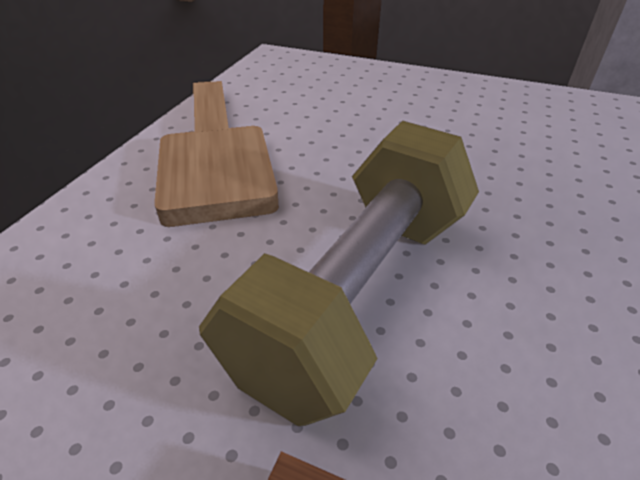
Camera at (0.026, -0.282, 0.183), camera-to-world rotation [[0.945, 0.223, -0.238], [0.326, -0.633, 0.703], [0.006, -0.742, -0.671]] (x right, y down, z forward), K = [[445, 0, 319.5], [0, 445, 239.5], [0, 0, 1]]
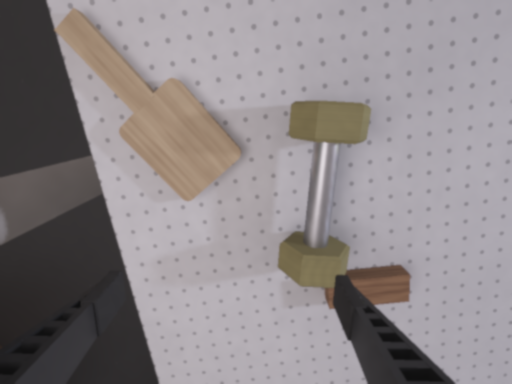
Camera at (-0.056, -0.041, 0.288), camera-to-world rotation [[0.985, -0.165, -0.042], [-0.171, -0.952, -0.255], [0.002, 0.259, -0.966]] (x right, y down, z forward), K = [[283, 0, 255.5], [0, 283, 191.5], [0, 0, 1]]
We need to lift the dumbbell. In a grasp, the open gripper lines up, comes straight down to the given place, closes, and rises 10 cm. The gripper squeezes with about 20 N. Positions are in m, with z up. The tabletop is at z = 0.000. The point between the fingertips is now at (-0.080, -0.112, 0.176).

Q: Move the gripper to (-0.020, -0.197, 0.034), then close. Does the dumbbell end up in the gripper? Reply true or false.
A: false

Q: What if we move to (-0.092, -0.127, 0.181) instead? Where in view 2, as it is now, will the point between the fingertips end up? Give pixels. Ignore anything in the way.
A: (207, 326)

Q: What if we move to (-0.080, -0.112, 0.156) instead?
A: (232, 264)

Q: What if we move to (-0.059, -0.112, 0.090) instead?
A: (267, 215)

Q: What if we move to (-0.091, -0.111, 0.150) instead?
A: (212, 261)
